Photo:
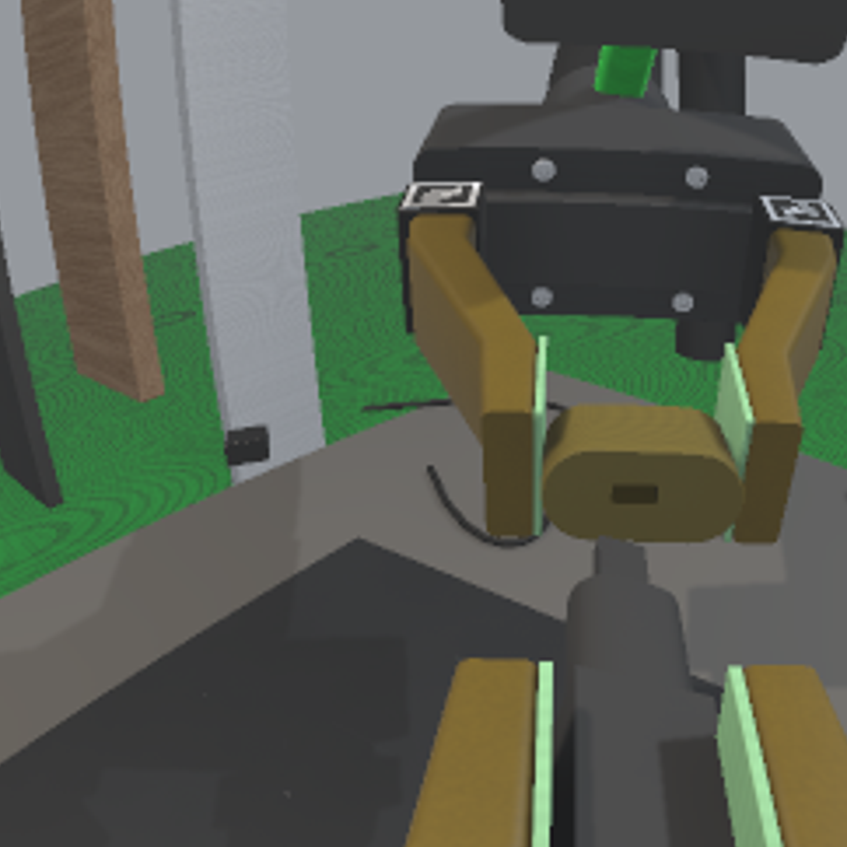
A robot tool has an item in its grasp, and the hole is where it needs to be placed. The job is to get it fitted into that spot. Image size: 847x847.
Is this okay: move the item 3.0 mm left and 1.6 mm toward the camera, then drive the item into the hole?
Not yet. That move goes the wrong way. Twist the item 14.3° counterclockwise, as seen from its tail end. Move the item 3.0 mm right and 1.6 mm toward the camera. Then slide it straight in.

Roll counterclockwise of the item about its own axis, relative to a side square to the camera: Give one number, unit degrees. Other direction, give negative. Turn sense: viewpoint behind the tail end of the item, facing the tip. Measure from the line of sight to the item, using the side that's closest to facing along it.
-21.4
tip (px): (618, 548)
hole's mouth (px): (634, 494)
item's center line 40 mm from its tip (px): (634, 759)
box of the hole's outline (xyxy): [611, 484, 658, 504]
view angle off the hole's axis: 27.1°
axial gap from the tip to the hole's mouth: 11.9 mm
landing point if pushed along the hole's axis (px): (614, 506)
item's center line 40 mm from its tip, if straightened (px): (637, 759)
